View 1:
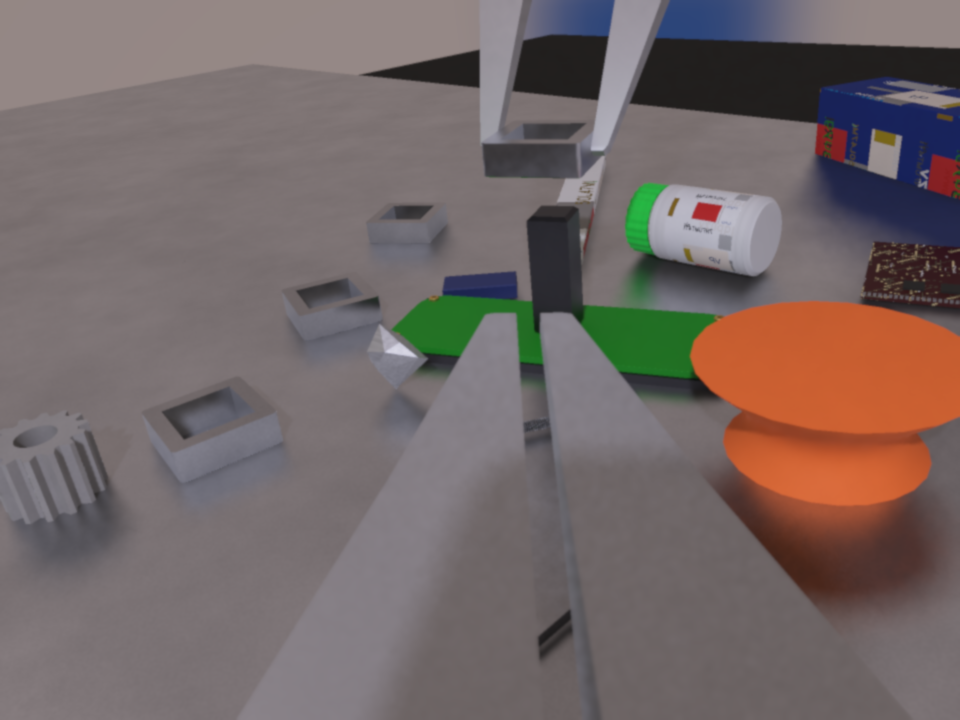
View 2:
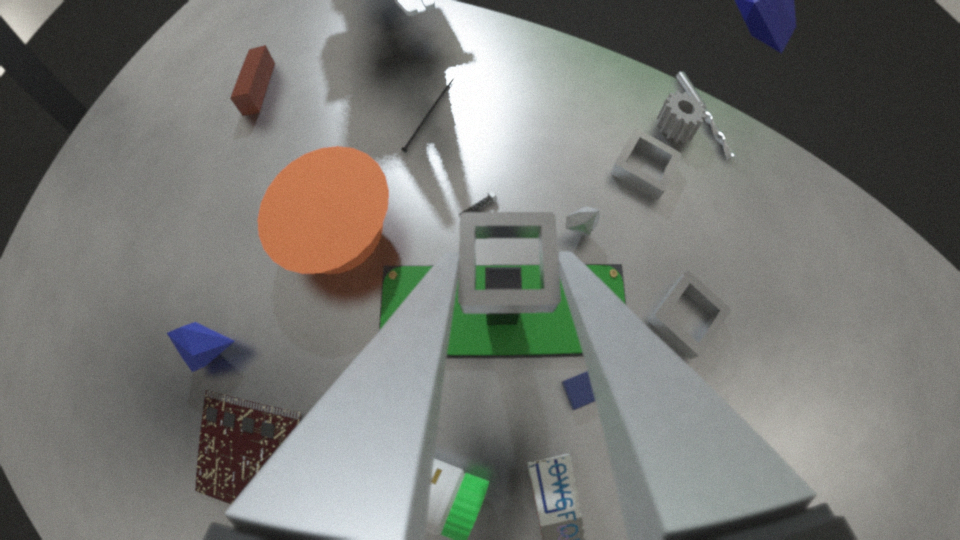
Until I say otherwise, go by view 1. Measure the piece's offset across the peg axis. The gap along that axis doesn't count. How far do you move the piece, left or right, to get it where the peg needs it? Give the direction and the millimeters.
1.3 mm right
